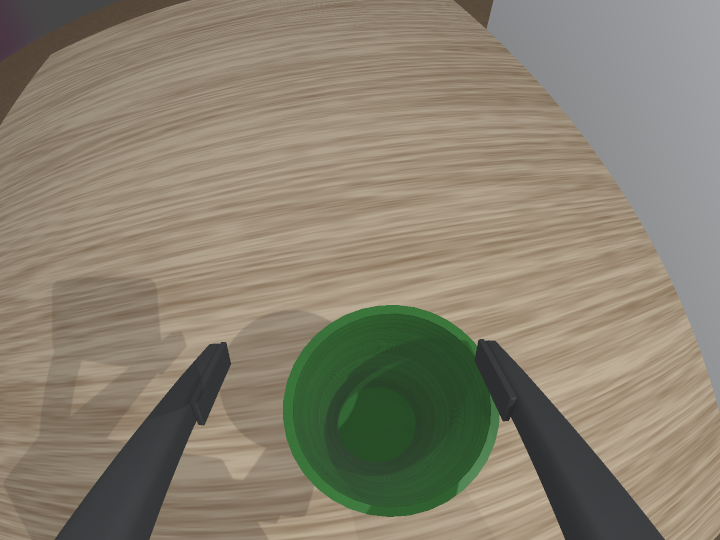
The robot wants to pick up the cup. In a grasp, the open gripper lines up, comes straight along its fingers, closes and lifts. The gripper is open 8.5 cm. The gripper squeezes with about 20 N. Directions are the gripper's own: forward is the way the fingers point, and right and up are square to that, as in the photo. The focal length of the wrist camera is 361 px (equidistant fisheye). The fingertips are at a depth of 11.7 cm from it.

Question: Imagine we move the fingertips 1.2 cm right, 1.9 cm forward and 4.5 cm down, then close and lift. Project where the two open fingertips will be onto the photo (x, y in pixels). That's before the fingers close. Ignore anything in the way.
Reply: (285, 411) and (472, 405)

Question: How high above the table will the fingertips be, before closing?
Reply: 6.4 cm

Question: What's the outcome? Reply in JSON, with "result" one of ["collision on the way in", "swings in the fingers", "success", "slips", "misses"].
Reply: {"result": "success"}
